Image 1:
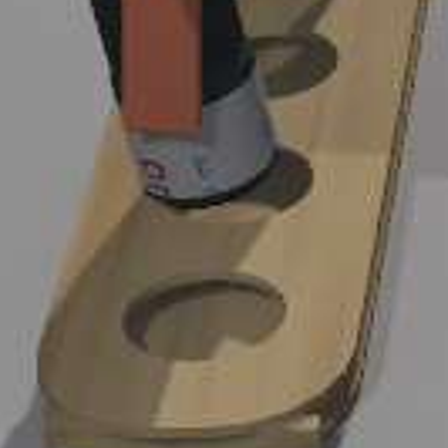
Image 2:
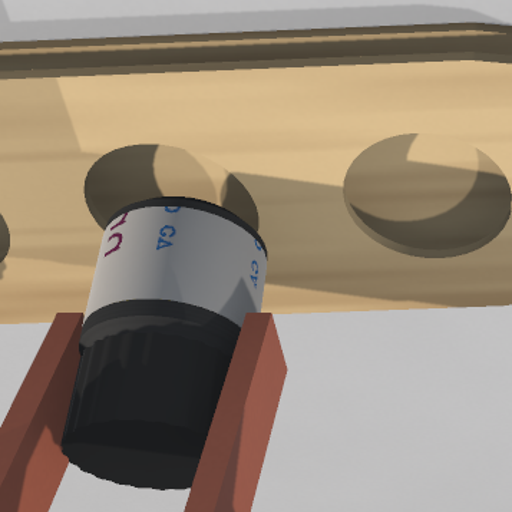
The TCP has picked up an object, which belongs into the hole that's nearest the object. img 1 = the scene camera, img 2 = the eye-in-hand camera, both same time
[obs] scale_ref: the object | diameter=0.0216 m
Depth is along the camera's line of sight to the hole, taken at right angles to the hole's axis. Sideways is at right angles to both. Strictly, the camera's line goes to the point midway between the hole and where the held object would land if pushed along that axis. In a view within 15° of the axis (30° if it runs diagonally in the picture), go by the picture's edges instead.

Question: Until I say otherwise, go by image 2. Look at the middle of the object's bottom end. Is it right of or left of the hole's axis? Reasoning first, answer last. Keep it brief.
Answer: Leading end at [189, 235], hole at [173, 209]
Gap along the axis ≈ 2.3 mm
Pushed straight in, it lands at [193, 224]
Its miss has a component of 23.7 px right
Scale that way ≈ 7.61 px/mm
Offset = 23.7 / 7.61 = 3.1 mm
Answer: right

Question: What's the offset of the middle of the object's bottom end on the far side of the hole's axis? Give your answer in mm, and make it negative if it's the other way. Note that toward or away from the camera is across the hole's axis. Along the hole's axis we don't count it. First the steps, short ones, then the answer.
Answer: Image 2: leading end at [189, 235], hole at [173, 209]
Image 1: leading end at [213, 176], hole at [236, 182]
Let g be the gap along the axis, d the offset away from image 2's camera, and s the offset to the right in image 2
s ≈ 3.1 mm
In image 2 it looks 2.8 mm out along the axis: 0.73 g + 0.69 d - 0.01 s = 2.8
In image 1 it looks -3.3 mm across the axis (right is positive): -0.77 d - 0.64 s = -3.3
Solving: g = 2.3 mm, d = 1.7 mm
Answer: 1.7

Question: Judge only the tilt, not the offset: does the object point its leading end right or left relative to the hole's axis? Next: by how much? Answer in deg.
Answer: left, 5°

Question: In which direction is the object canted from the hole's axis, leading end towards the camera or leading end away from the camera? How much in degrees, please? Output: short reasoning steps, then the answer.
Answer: If it were straight, the object would be seen about 48° from end-on
It's seen about 54° from end-on
Its rear end leans 54 - 48 = 6° away from the camera, so its leading end points towards the camera
Answer: towards, 6°
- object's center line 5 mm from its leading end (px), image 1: [205, 148]
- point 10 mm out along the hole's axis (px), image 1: [230, 125]
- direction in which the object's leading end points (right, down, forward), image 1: [0.21, 0.83, 0.51]
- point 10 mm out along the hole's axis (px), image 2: [156, 261]
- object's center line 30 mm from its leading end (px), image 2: [155, 426]
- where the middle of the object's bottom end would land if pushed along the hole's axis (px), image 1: [215, 189]

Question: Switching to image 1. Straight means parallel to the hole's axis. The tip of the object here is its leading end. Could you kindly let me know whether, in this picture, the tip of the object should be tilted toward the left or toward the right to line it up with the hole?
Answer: The tip should be tilted toward the left.
